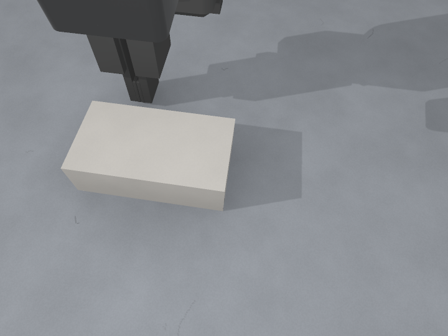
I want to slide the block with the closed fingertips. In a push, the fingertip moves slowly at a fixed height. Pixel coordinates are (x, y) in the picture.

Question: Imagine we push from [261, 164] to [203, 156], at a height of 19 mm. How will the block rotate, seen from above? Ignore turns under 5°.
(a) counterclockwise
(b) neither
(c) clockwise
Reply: b

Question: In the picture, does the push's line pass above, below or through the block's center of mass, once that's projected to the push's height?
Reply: Through it

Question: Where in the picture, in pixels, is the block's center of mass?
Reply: [156, 154]

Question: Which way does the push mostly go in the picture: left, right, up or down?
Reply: left
